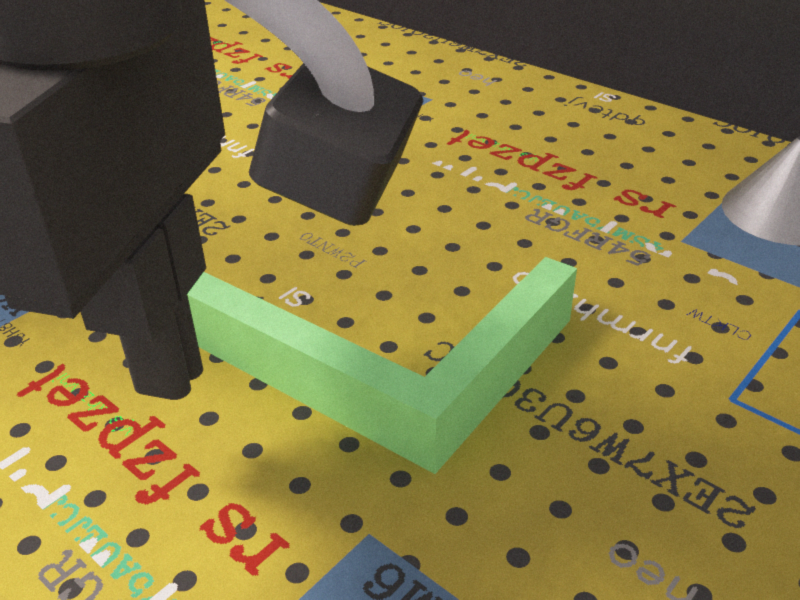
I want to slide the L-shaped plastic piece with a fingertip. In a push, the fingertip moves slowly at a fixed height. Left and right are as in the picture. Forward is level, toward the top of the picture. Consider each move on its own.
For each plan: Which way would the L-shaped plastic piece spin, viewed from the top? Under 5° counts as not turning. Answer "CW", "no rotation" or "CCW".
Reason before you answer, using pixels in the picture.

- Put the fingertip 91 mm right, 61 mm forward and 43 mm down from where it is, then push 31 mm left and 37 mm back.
Center of mass: (390, 356)
Path: (399, 353) to (330, 408)
Looking along the push, its line passes 1 mm right of the center of mass.
That leaves almost no lever to turn it.
Answer: no rotation

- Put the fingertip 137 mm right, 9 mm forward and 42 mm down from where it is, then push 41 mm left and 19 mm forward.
Center of mass: (390, 356)
Path: (507, 432) to (411, 402)
Looking along the push, its line passes 20 mm left of the center of mass.
Pushing on the left turns it clockwise.
Answer: CW

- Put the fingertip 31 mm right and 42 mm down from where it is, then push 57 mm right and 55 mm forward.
Center of mass: (390, 356)
Path: (258, 450) to (393, 362)
Looking along the push, its line passes 1 mm right of the center of mass.
That leaves almost no lever to turn it.
Answer: no rotation

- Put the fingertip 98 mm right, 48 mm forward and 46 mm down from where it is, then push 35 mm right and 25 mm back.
Center of mass: (390, 356)
Path: (414, 377) to (492, 414)
Looking along the push, its line passes 1 mm left of the center of mass.
That leaves almost no lever to turn it.
Answer: no rotation

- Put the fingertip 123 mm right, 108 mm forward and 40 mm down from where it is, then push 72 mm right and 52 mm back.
Center of mass: (390, 356)
Path: (461, 290) to (619, 354)
Looking along the push, its line passes 65 mm left of the center of mass.
Pushing on the left turns it clockwise.
Answer: CW

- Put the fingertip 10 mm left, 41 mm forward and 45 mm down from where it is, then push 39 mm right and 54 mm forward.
Center of mass: (390, 356)
Path: (183, 388) to (280, 314)
Looking along the push, its line passes 71 mm left of the center of mass.
Pushing on the left turns it clockwise.
Answer: CW
